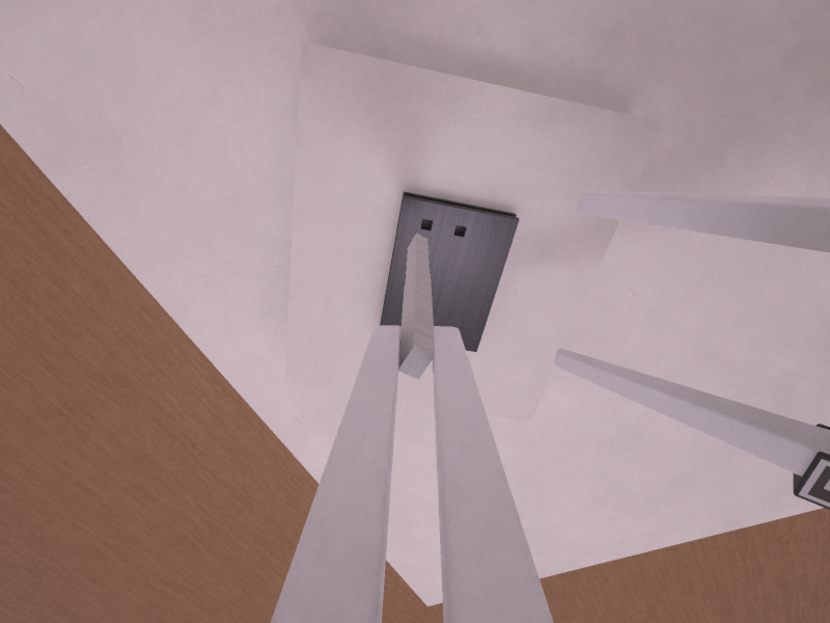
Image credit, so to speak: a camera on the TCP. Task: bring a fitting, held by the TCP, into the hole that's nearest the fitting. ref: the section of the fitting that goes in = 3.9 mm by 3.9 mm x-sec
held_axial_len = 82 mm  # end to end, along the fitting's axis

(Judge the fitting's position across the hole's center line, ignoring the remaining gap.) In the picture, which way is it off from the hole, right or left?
left

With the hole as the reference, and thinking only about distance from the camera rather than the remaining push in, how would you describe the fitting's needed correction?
Further from the camera

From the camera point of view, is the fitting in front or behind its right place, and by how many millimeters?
In front, 3 mm

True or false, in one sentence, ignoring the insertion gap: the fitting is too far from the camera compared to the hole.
False, it is not too far from the camera.

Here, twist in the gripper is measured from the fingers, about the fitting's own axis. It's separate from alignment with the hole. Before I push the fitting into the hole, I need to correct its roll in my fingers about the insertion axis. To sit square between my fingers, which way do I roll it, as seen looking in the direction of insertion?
Counterclockwise

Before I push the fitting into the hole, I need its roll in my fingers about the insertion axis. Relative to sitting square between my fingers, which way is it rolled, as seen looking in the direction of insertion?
Clockwise

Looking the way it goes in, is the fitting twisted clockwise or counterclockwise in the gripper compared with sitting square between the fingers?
It's twisted clockwise in the gripper.
